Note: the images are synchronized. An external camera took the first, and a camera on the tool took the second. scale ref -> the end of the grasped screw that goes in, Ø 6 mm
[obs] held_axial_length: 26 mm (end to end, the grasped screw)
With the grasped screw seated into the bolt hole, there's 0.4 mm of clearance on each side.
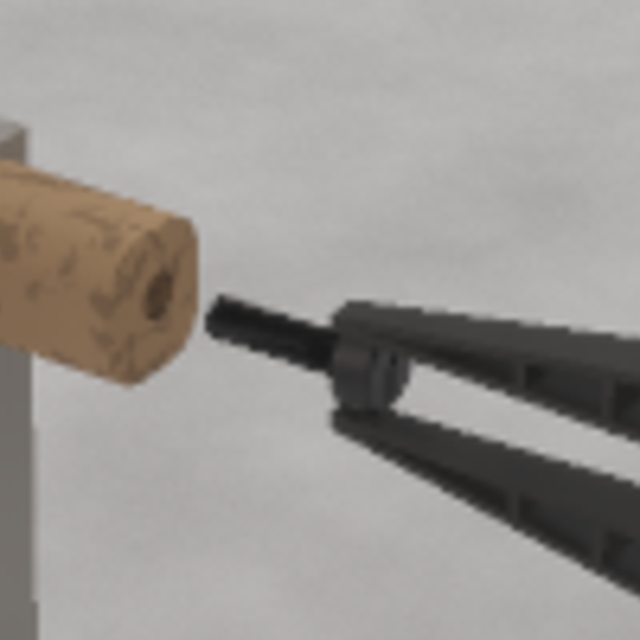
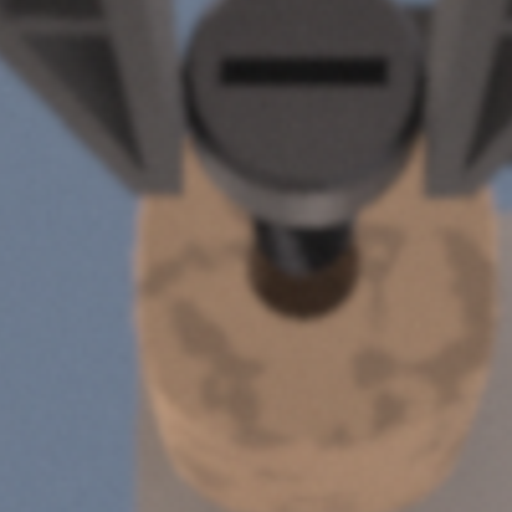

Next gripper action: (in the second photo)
It's lined up and straight, so guide it straight in.

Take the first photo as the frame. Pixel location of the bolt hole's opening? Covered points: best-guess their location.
(158, 295)

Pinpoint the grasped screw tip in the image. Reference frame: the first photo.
(216, 315)

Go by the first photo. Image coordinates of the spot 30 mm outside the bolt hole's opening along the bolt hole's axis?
(355, 361)

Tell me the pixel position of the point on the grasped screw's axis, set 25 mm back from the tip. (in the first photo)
(383, 370)

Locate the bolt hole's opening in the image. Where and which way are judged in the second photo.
(303, 265)

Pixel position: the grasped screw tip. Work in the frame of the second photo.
(304, 225)

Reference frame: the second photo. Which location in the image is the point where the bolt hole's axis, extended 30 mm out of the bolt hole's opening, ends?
(304, 109)

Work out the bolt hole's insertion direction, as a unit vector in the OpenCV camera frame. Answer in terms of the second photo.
[0.00, 0.22, 0.98]

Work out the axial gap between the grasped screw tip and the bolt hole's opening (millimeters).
9 mm

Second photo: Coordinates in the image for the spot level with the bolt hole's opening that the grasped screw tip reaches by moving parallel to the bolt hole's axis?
(303, 266)

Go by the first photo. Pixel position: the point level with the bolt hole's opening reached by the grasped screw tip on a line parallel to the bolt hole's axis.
(158, 296)

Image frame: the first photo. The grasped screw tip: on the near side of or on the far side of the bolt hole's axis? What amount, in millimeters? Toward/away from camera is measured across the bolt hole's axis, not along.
0 mm

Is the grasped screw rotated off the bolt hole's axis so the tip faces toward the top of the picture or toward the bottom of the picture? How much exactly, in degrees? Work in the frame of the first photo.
0°

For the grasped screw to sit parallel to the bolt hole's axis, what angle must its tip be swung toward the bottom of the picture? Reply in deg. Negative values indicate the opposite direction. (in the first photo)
0
